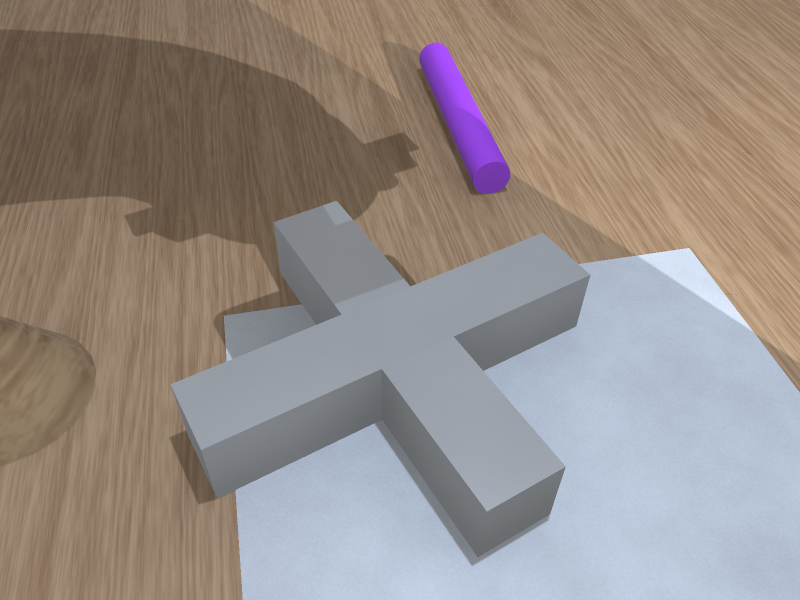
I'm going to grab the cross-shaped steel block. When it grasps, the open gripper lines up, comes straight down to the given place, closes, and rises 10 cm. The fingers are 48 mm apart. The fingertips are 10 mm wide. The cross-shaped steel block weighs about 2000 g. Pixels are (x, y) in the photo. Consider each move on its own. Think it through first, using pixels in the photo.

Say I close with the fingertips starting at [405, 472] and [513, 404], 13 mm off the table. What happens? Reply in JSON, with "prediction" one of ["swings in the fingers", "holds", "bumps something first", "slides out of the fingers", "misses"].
Way in: clear.
The fingers overlap it by 17 mm from their tips.
Width at the pads: 29 mm
Once gripped, the pads press on it about 5° from head-on.
Weight: about 2000 g
Center of mass: [396, 352], 43 mm horizontally from the middle of where it's gripped
That's more twist than the pads can resist.
Answer: {"prediction": "swings in the fingers"}

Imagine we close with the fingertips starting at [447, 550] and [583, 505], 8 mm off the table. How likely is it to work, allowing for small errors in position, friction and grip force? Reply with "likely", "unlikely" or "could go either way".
Way in: clear.
The fingers overlap it by 22 mm from their tips.
They meet a corner or a slope.
That's too steep for friction to hold.
Answer: unlikely
